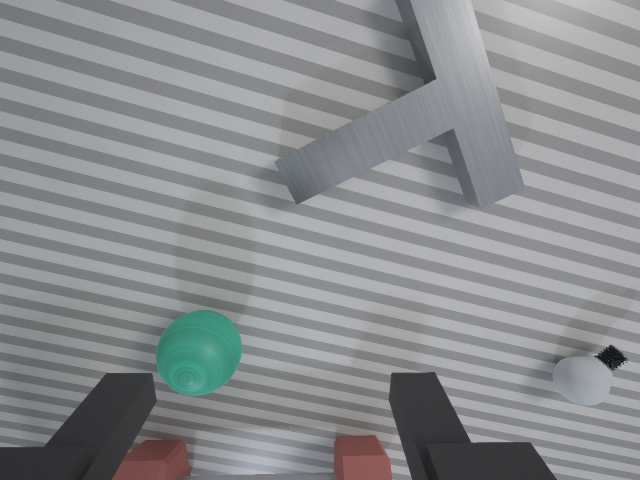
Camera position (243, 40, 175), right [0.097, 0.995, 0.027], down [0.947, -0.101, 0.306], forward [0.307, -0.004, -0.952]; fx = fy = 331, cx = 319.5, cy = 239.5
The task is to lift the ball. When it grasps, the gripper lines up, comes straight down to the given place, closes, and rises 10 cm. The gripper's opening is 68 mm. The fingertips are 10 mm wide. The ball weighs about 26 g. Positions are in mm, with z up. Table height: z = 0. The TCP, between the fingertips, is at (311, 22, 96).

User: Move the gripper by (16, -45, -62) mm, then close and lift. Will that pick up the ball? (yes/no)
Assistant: no

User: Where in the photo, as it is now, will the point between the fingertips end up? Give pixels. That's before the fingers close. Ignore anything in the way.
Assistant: (199, 329)

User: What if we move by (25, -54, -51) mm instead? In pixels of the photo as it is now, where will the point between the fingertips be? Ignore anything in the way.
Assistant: (177, 362)

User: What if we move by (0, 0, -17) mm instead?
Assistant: (279, 349)
